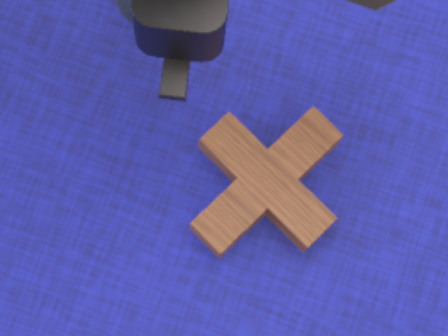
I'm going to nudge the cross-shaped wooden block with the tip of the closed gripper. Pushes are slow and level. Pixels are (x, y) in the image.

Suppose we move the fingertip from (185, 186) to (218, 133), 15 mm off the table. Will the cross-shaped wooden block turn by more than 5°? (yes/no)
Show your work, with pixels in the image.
In the image, it goes mostly up.
The center of mass is at (266, 182).
The push's line passes left of the center of mass.
Pushing up, left of the center of mass, turns it clockwise.
Answer: yes
